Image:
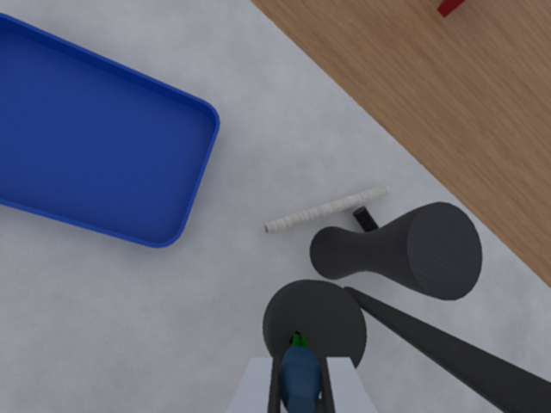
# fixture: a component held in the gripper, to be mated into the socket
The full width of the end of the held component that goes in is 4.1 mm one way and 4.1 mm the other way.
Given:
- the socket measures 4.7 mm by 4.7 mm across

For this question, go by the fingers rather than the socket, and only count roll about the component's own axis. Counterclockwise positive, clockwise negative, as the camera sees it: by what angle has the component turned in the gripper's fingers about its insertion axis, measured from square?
-12°
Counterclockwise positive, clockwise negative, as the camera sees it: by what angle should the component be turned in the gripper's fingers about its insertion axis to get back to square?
12°
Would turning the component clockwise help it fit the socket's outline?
Yes.
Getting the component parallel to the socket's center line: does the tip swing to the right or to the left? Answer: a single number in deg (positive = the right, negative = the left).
-12
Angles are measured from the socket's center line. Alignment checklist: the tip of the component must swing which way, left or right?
left
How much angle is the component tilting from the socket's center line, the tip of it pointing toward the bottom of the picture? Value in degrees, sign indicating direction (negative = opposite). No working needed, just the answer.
-11
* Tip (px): (299, 340)
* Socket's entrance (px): (297, 340)
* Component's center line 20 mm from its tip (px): (299, 371)
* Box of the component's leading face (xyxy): [292, 333, 306, 347]
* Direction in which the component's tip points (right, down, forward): [0.06, 0.01, 1.00]
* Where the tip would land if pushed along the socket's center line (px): (298, 340)
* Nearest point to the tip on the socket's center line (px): (298, 341)
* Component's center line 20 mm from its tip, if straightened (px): (315, 356)
